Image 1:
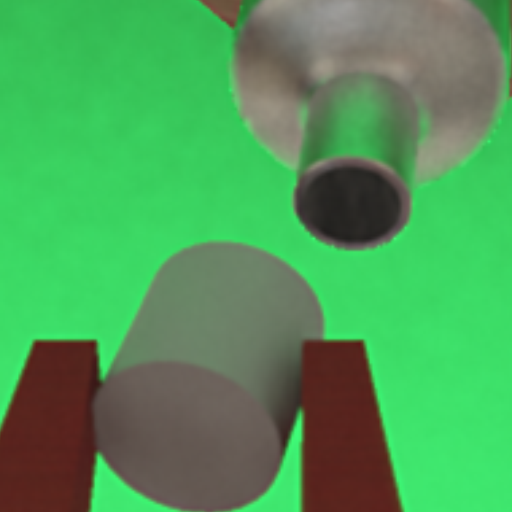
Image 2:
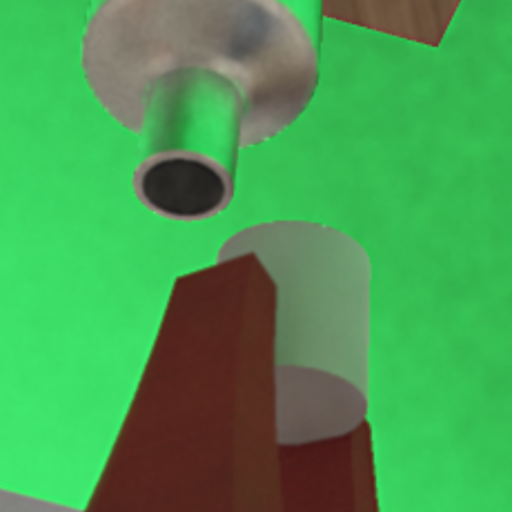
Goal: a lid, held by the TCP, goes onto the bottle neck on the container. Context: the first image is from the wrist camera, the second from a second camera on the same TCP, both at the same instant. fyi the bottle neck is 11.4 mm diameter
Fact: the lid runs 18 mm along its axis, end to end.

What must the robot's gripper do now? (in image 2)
Tilt the lid's rear end 8° toward the viewer, pivoting on its leading end. Shift the lid 13.0 mm to the left and 4.1 mm toward the viewer. Then push it straight on.
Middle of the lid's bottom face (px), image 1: (237, 313)
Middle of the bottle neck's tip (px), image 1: (352, 205)
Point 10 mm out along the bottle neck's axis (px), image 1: (343, 274)
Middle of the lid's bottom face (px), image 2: (293, 262)
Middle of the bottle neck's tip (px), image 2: (183, 187)
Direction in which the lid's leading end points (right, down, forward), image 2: [0.01, -0.77, 0.63]
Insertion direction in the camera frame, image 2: [0.00, -0.68, 0.73]
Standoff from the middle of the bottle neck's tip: 6.0 mm
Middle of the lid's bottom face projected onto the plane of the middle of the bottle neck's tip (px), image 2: (296, 223)
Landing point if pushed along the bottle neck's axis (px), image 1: (245, 272)
